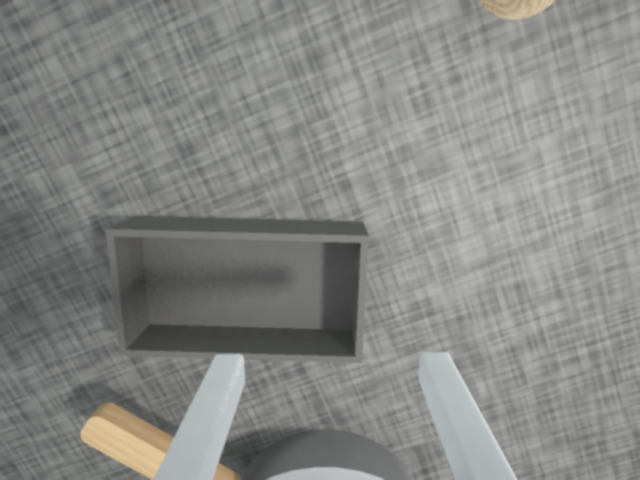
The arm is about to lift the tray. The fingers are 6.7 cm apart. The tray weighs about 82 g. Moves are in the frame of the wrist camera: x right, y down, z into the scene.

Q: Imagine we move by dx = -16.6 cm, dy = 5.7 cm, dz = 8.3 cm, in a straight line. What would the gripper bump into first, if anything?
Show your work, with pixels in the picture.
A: Path of the gripper's tip: (331, 366) to (44, 420)
Height above the table: 11.2 cm to 4.9 cm
Nothing is in the way.
Answer: Nothing

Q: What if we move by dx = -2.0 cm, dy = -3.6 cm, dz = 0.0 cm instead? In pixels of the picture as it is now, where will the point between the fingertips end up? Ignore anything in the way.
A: (280, 274)

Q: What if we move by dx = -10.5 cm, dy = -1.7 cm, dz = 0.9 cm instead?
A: (73, 318)
